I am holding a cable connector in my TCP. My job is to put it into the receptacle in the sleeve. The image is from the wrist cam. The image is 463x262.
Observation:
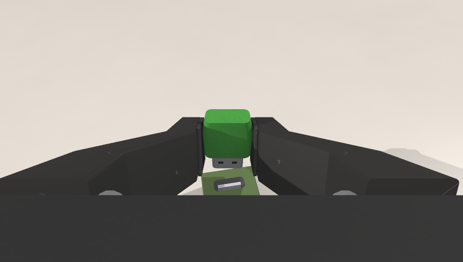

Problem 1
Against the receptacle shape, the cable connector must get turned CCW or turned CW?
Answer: CCW
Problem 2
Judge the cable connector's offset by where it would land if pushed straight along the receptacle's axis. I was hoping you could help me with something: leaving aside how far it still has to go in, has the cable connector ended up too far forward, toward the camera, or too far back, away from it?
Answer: back
